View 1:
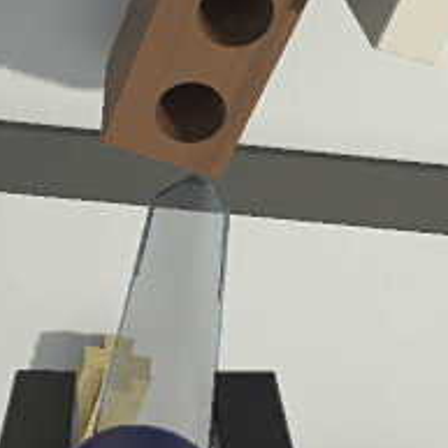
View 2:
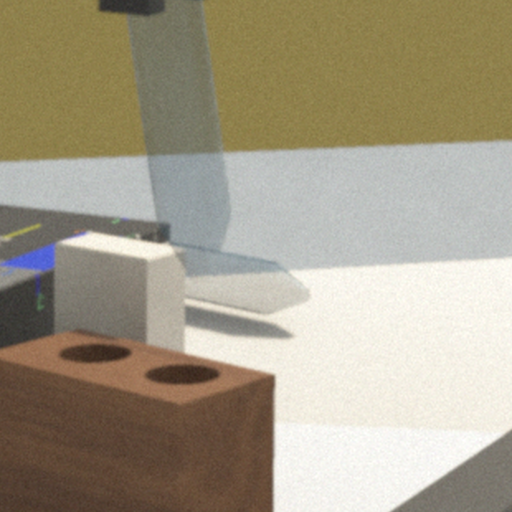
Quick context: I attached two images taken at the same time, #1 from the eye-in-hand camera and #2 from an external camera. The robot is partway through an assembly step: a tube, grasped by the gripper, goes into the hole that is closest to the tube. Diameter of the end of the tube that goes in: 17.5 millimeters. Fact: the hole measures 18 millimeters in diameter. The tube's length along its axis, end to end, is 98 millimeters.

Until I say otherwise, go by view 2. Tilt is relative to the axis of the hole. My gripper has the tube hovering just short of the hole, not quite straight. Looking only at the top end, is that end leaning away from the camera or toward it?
Toward the camera.
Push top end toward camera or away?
away
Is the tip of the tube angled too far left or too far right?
Too far right
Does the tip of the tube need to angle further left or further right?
Further left
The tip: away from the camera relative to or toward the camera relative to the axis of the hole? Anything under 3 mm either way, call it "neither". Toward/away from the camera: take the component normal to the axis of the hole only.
neither
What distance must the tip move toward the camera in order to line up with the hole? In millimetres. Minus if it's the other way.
-2.1
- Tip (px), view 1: [194, 182]
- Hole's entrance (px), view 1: [190, 113]
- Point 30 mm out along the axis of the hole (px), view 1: [197, 182]
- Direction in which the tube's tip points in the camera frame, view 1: [0.15, -0.41, 0.90]
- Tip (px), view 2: [203, 281]
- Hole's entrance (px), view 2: [182, 374]
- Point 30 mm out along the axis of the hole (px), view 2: [183, 249]
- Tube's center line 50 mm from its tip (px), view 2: [174, 77]
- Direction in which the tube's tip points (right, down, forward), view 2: [0.11, 0.97, 0.19]
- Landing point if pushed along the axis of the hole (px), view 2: [202, 376]
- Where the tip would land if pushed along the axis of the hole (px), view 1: [189, 130]
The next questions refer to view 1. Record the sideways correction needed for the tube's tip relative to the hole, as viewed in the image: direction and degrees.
Left, 7°
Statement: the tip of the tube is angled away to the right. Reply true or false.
true
